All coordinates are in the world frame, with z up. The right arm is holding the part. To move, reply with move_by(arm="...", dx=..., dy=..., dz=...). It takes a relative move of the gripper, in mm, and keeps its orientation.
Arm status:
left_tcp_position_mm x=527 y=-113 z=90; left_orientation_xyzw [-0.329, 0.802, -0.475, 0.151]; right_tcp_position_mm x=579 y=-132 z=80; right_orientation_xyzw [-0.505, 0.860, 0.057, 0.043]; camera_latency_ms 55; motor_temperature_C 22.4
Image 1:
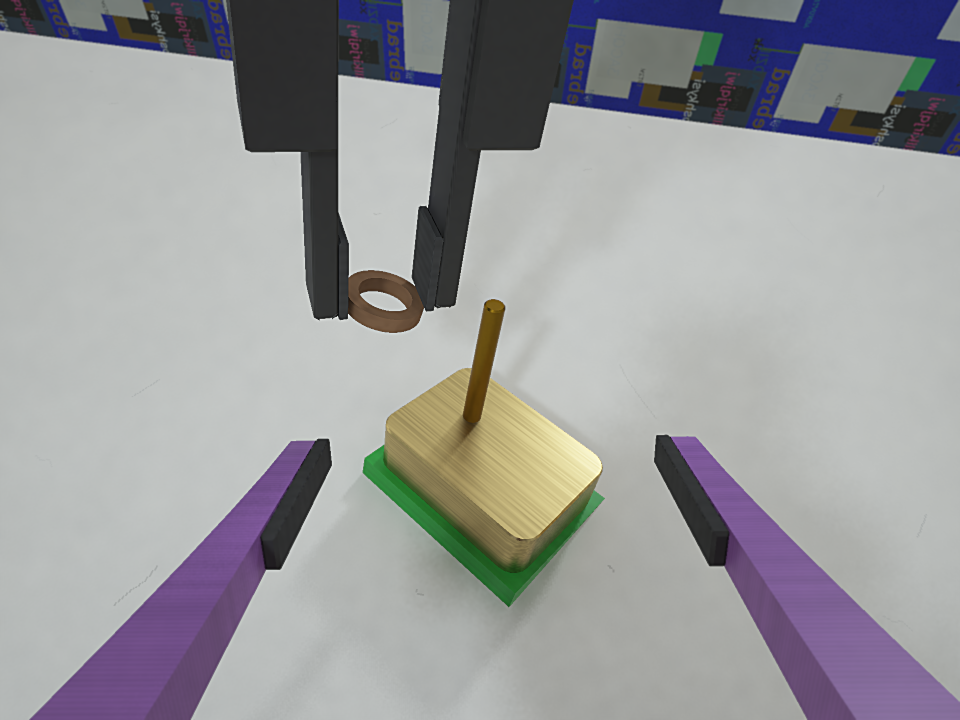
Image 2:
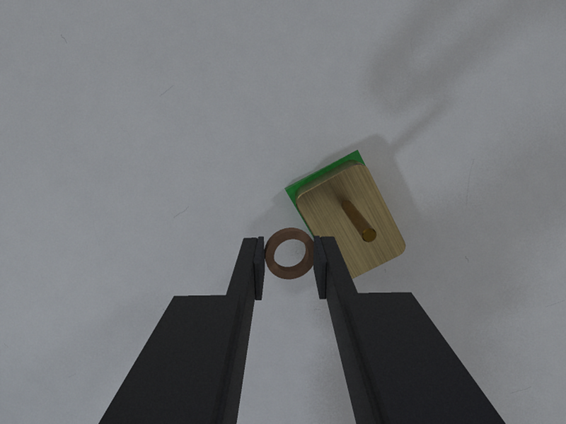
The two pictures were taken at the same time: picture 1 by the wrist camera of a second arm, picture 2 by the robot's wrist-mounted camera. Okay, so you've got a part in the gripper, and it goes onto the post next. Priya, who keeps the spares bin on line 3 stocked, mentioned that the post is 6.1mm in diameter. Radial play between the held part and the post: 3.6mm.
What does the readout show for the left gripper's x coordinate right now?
527
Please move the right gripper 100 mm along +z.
move_by(arm="right", dx=0, dy=0, dz=100)
